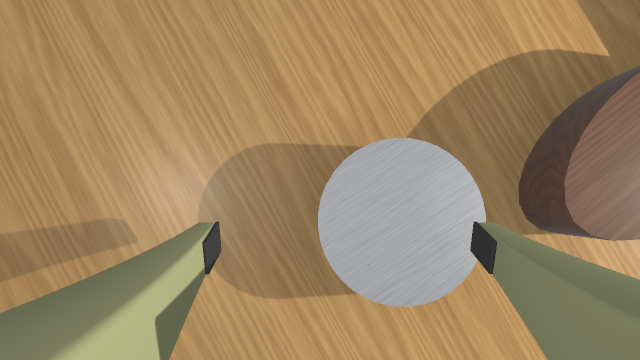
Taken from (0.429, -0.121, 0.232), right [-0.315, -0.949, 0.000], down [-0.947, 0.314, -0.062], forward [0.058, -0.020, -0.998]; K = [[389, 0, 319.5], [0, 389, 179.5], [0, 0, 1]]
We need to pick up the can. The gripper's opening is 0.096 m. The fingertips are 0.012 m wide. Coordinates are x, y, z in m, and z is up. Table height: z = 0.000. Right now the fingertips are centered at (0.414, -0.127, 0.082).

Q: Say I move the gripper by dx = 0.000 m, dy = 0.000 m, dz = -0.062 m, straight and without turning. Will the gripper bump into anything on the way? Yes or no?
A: Yes
